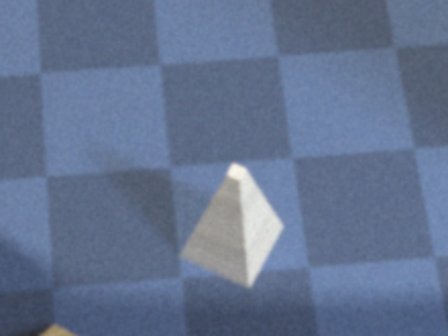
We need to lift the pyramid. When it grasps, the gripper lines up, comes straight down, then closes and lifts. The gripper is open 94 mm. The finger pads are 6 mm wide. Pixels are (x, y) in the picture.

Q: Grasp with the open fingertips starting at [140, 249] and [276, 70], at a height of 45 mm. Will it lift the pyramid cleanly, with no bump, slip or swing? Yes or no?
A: No
